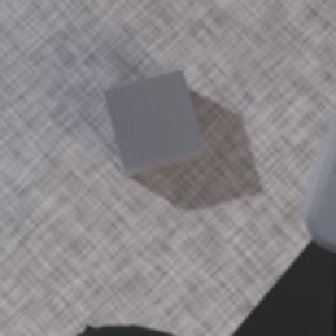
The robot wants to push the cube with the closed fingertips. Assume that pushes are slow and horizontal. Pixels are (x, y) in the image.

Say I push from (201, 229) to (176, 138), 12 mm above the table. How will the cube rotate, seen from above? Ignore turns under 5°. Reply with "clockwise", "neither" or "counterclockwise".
counterclockwise
